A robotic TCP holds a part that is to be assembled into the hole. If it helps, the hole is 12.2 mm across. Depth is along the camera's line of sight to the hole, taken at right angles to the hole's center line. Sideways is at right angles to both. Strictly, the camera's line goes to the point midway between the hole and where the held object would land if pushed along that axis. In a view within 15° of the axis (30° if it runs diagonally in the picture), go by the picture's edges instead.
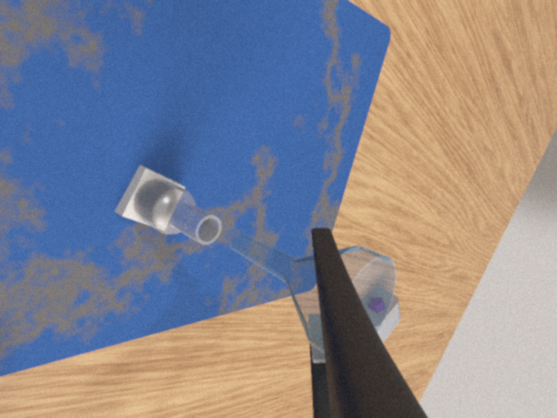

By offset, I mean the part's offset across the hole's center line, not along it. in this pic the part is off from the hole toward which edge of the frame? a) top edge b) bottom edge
a
